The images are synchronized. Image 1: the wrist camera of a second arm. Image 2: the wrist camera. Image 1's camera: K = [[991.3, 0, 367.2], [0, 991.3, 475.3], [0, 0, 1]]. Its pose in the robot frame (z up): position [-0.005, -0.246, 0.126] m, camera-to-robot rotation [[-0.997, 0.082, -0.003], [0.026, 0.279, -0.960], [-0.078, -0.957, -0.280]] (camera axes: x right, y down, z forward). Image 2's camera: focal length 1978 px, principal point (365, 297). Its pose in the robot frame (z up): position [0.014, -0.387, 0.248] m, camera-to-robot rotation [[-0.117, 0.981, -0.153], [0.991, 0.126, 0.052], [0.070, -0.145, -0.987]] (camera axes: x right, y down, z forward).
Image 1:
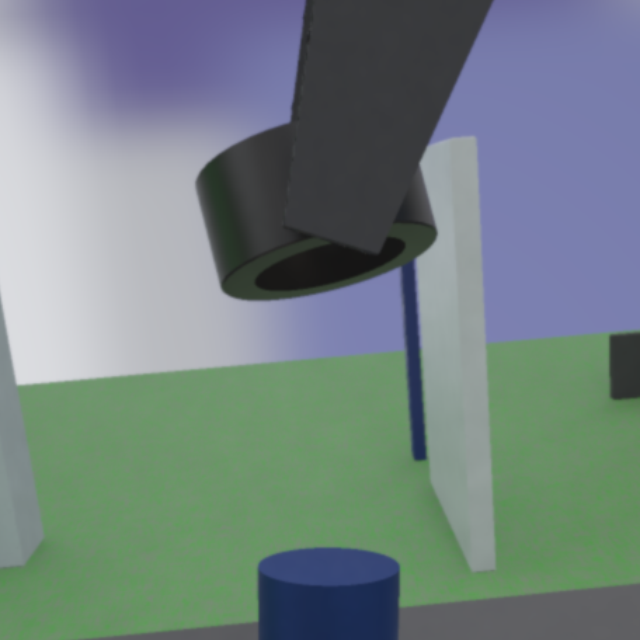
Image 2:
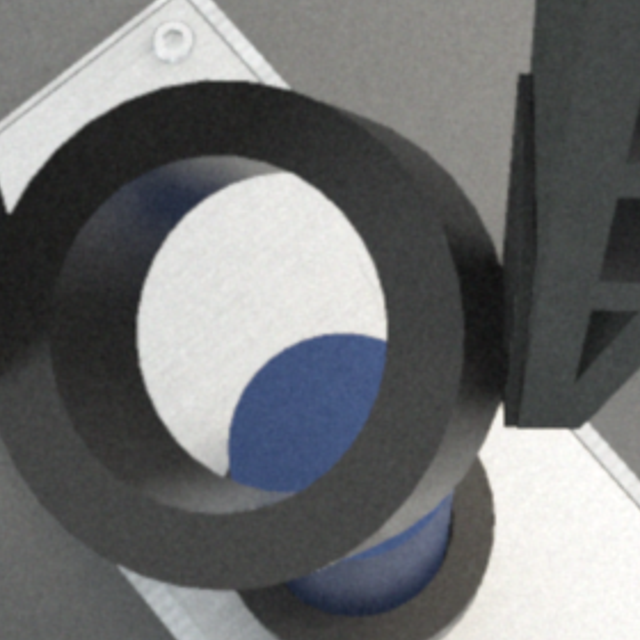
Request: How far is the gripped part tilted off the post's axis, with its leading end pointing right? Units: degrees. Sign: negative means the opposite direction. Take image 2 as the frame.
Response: 14

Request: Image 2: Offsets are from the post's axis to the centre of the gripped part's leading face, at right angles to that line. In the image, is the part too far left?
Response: Yes

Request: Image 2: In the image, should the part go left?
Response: No

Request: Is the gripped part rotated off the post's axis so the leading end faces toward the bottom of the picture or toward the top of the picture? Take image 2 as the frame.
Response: up

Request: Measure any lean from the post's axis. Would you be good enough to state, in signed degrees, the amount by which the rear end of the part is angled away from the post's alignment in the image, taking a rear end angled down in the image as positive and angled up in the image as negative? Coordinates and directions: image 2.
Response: +13°
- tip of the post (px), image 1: (329, 565)
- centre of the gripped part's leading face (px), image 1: (330, 265)
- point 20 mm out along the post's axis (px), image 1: (330, 426)
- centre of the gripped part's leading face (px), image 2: (287, 332)
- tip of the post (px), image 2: (342, 444)
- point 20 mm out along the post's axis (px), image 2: (334, 399)
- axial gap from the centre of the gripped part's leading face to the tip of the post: 42.0 mm
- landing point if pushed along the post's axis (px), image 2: (315, 444)
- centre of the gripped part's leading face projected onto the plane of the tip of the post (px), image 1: (327, 560)

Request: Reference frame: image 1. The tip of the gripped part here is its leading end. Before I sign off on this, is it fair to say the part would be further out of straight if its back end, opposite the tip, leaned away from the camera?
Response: Yes
